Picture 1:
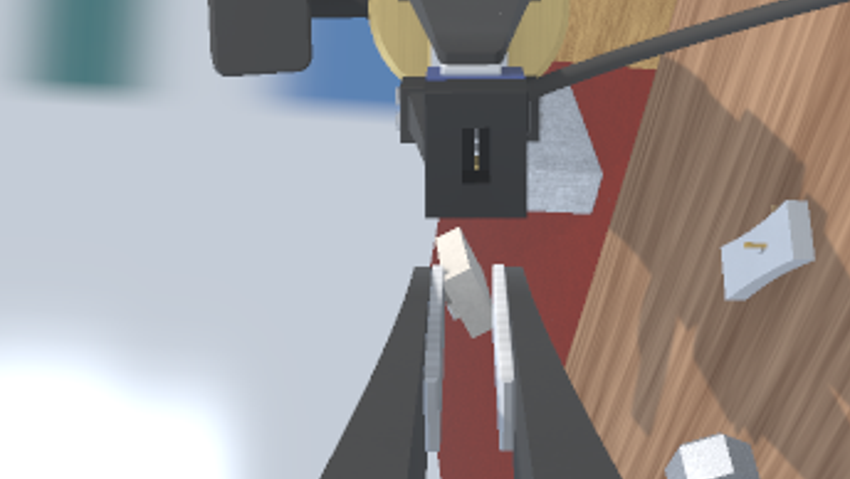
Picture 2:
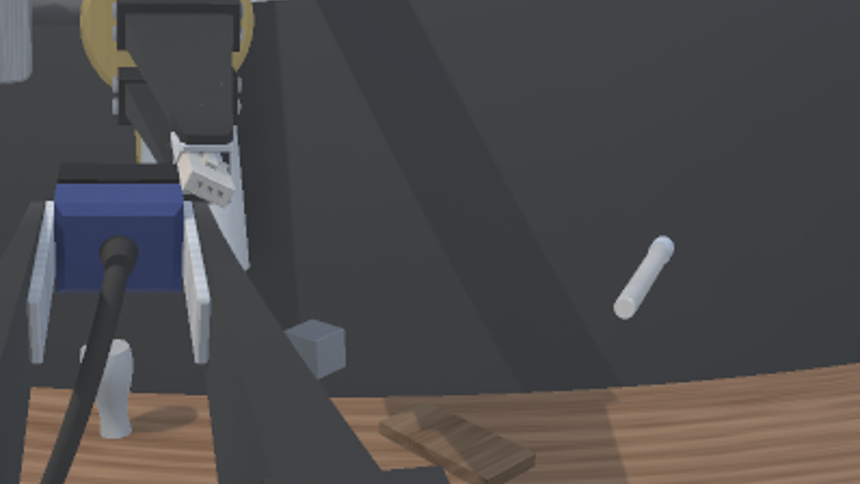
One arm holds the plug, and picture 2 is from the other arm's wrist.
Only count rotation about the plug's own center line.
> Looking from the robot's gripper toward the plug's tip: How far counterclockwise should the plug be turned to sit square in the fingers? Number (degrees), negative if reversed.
-26
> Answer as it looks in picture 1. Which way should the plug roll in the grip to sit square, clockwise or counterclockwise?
clockwise
